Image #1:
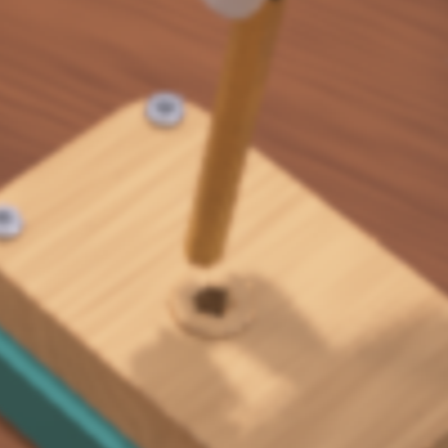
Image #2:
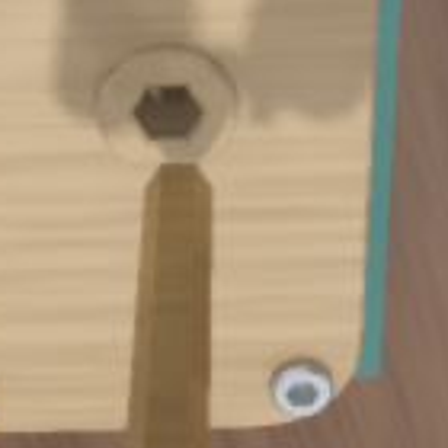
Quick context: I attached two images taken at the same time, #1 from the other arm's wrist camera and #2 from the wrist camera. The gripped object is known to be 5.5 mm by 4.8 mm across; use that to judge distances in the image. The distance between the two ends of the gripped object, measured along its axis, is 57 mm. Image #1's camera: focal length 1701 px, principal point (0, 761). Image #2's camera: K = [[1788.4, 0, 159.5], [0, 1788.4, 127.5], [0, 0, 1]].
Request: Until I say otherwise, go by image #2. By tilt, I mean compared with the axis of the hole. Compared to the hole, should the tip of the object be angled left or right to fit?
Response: Left.
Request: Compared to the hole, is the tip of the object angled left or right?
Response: Right.
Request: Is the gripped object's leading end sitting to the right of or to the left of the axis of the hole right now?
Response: right
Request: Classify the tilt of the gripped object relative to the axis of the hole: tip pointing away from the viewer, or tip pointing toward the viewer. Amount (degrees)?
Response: 1 degree away
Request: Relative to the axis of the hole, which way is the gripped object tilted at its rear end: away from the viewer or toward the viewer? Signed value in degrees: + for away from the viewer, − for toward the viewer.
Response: -1
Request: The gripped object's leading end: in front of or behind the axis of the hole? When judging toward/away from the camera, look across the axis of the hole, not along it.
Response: behind
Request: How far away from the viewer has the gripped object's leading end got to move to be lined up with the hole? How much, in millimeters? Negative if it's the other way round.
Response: -2.6
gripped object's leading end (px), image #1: (201, 256)
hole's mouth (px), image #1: (213, 299)
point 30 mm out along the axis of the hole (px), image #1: (244, 131)
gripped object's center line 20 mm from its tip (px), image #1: (228, 141)
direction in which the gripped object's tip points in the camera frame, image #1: [-0.06, 0.45, 0.89]
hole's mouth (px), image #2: (167, 115)
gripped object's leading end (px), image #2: (179, 185)
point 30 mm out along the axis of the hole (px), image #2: (175, 337)
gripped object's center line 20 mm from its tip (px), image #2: (172, 334)
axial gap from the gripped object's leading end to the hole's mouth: 6.8 mm
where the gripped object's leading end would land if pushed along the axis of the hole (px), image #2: (177, 142)
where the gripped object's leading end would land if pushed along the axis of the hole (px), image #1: (196, 291)
